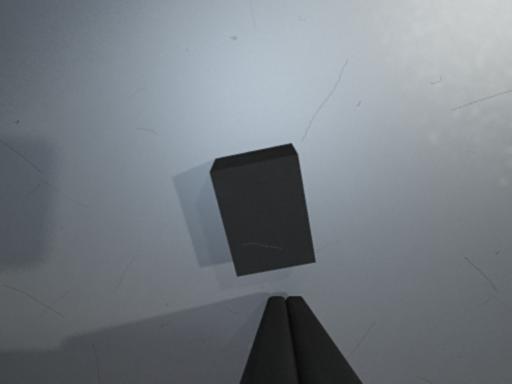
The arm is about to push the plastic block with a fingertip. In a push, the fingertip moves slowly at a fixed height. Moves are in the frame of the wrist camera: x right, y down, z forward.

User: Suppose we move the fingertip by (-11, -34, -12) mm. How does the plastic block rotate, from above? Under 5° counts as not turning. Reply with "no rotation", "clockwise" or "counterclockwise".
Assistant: clockwise
